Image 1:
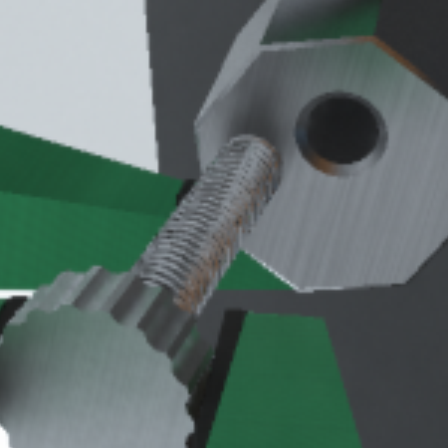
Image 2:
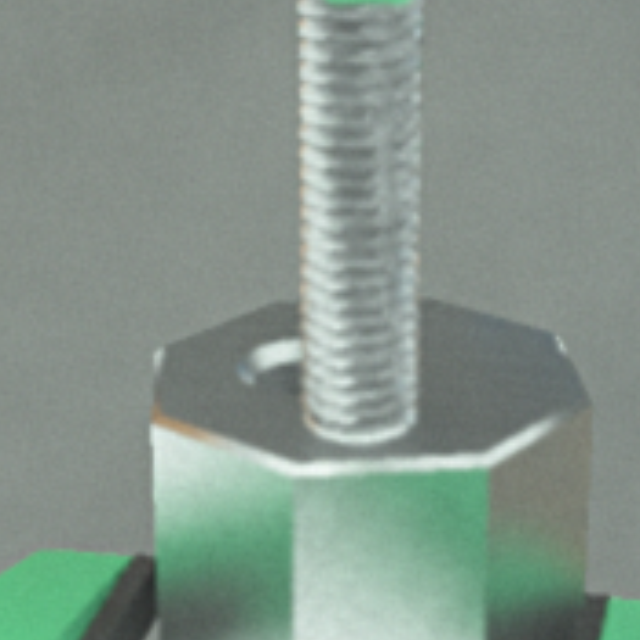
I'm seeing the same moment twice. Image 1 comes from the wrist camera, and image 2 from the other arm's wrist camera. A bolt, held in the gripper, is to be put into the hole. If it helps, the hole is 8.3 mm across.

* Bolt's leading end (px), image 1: (251, 165)
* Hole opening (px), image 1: (341, 134)
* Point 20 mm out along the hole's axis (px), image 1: (320, 215)
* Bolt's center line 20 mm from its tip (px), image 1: (195, 246)
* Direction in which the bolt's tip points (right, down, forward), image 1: [0.29, -0.32, 0.90]
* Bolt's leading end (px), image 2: (360, 416)
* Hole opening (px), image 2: (310, 366)
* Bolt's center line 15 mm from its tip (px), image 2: (360, 219)
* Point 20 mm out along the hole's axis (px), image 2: (309, 104)
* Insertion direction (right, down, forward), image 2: [-0.04, 0.95, 0.30]
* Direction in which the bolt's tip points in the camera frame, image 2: [-0.05, 0.91, 0.42]
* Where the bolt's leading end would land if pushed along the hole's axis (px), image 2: (360, 424)
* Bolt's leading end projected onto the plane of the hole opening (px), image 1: (252, 163)
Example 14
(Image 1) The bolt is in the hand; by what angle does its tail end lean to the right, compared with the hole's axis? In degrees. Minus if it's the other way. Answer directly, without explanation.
-7
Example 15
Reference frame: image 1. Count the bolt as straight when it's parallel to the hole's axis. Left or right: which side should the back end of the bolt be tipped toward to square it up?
Right
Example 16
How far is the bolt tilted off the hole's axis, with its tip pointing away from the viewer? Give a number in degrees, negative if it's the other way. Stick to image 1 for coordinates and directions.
-2
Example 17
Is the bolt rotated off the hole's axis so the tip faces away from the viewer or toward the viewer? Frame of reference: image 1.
Toward
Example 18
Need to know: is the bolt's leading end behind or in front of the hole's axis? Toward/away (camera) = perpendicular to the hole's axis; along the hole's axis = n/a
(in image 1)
Behind
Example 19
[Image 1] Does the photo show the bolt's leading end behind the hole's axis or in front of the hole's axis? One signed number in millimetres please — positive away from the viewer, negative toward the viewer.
7
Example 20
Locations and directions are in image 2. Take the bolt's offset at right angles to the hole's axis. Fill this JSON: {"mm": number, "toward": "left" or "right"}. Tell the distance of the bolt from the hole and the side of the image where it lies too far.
{"mm": 4, "toward": "right"}
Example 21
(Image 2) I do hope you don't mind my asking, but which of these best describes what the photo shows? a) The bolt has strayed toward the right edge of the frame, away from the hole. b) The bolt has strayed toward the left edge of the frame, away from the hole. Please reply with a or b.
a
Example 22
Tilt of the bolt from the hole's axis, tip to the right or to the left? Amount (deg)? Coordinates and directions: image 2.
0 degrees
